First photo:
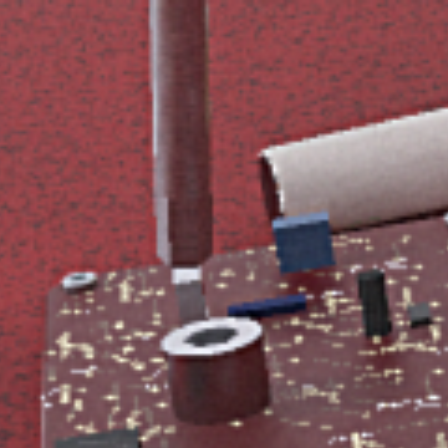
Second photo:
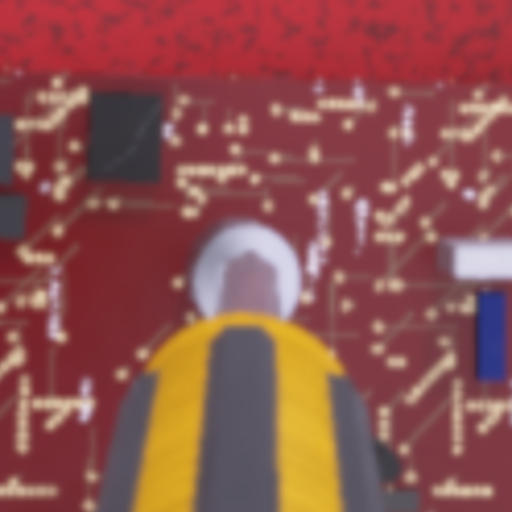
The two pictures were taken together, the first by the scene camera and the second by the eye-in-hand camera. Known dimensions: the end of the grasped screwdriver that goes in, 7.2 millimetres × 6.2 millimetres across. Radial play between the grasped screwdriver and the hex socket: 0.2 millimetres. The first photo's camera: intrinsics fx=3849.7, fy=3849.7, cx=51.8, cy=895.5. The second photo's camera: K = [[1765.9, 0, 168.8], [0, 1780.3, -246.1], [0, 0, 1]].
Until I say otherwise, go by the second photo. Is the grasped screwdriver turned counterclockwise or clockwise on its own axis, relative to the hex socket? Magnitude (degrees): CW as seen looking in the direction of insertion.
5° clockwise

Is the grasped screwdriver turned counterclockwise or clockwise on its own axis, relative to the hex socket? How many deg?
5° clockwise

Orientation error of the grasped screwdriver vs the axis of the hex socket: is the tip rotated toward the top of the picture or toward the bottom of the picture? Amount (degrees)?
7° up

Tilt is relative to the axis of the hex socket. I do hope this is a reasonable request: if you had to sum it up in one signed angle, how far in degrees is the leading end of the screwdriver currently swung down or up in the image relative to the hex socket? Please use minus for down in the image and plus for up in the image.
+7°

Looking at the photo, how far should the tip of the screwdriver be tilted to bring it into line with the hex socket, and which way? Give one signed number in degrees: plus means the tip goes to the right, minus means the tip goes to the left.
-10°

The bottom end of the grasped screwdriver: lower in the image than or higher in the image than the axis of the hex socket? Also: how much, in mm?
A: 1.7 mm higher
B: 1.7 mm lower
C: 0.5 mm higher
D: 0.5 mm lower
A

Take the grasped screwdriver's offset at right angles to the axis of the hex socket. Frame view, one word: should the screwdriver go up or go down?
down

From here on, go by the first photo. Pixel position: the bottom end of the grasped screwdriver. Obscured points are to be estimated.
[185, 258]

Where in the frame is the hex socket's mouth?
[211, 336]

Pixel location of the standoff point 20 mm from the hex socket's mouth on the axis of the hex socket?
[187, 188]

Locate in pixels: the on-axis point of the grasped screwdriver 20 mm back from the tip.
[181, 114]

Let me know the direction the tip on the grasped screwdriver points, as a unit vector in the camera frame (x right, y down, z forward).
[0.04, 0.80, 0.60]

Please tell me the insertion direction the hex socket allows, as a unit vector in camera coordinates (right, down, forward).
[0.17, 0.87, 0.46]

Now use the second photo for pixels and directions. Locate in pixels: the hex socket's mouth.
[247, 281]

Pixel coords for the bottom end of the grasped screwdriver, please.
[249, 279]

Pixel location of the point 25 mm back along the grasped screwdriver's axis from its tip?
[247, 345]

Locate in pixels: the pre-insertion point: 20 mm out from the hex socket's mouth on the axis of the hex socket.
[275, 306]

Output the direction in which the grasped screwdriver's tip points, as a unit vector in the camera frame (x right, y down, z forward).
[0.05, 0.03, 1.00]

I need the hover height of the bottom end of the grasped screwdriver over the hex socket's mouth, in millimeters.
11.5

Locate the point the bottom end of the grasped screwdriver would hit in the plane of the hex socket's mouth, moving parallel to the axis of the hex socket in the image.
[235, 266]

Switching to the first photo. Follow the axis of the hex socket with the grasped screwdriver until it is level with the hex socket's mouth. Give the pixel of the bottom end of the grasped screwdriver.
[198, 342]

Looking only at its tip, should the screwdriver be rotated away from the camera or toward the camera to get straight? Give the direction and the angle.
Toward the camera, 10°
